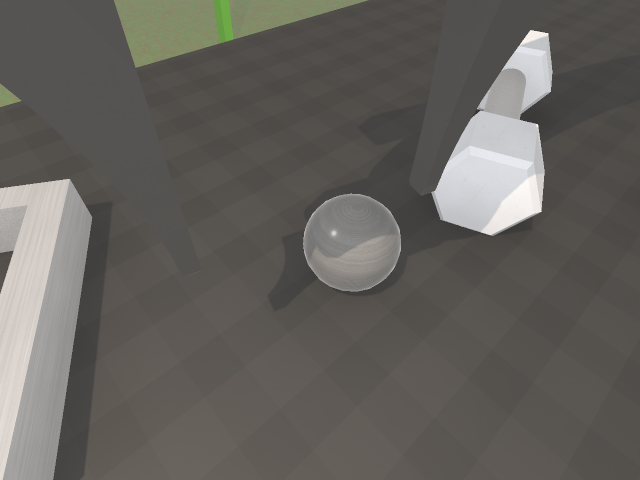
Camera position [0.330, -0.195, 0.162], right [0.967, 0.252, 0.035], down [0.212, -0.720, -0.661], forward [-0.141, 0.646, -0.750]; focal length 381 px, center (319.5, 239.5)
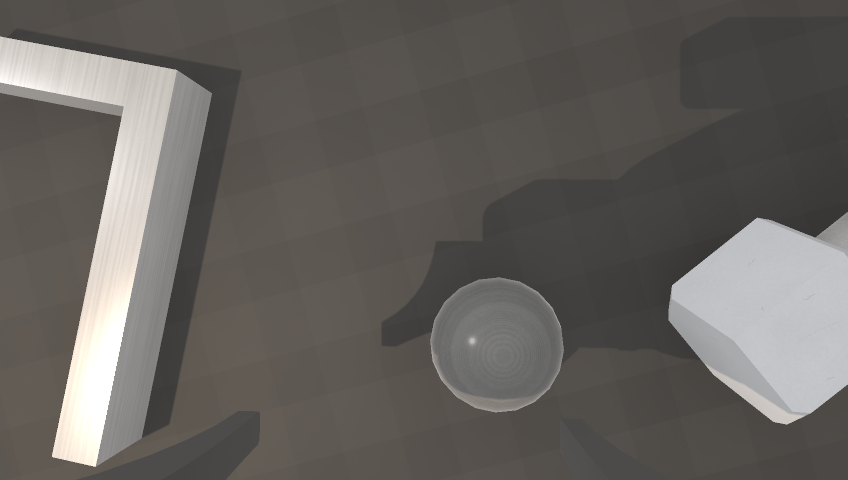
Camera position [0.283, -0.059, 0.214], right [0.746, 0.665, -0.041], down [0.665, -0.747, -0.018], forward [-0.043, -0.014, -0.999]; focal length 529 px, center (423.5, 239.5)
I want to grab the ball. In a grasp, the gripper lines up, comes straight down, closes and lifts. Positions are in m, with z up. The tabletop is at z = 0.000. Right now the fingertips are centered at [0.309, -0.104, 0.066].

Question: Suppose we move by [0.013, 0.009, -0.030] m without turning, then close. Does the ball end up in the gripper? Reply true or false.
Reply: false

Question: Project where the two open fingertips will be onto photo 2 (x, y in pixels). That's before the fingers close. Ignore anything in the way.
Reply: [335, 402] and [586, 408]
